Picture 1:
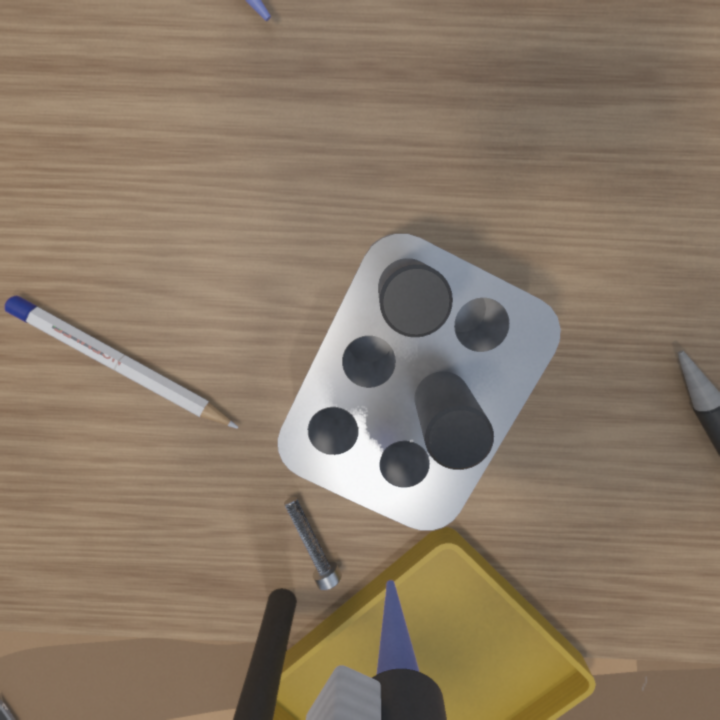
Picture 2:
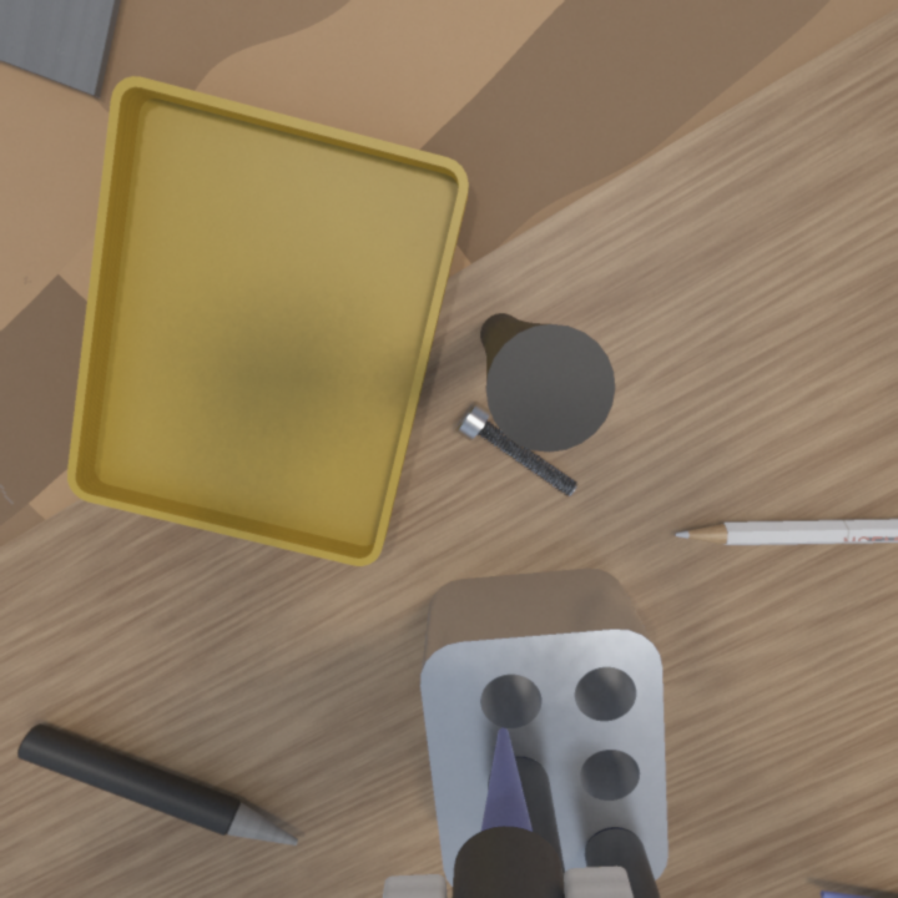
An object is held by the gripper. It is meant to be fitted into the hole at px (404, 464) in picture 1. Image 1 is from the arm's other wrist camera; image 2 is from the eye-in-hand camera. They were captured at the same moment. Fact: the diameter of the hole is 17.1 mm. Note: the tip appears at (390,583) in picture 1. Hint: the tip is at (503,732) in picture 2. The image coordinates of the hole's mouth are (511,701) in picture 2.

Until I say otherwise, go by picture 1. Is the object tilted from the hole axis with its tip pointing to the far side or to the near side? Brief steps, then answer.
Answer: If it were straight, the object would be seen about 36° from end-on
It's seen about 38° from end-on
Its tail end leans 38 - 36 = 2° to the far side, so its tip points to the near side
Answer: Near side
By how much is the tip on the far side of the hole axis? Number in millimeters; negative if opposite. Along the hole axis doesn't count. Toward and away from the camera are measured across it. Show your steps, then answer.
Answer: Picture 1: tip at (390,583), hole at (404,464)
Picture 2: tip at (503,732), hole at (511,701)
Let g be the gap along the axis, d the offset away from picture 1's camera, and s the offset to the right in picture 1
s ≈ -7.2 mm
In picture 1 it looks 30.7 mm out along the axis: 0.42 g + 0.91 d + 0.04 s = 30.7
In picture 2 it looks 6.0 mm out along the axis: 0.57 g - 0.71 d + 0.42 s = 6.0
Solving: g = 37.0 mm, d = 17.0 mm
Answer: 17.0
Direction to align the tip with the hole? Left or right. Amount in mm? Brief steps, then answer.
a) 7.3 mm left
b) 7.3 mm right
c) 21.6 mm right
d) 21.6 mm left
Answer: Tip at (390,583), hole at (404,464)
Gap along the axis ≈ 37.3 mm
Pushed straight in, it lands at (386,512)
Its miss has a component of 21.7 px left
Scale that way ≈ 2.99 px/mm
Offset = 21.7 / 2.99 = 7.3 mm
Answer: b
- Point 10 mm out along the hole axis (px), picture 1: (406,478)
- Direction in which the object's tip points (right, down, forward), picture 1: [0.00, -0.27, 0.96]
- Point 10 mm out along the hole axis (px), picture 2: (513,724)
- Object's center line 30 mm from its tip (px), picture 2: (506,842)
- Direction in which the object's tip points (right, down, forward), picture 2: [0.06, -0.21, 0.98]
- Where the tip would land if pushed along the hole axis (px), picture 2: (495,643)
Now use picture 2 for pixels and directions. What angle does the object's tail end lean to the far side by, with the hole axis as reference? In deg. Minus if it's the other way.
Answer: -1
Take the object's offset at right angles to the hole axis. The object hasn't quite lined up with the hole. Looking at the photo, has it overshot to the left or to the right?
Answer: It has overshot to the left.
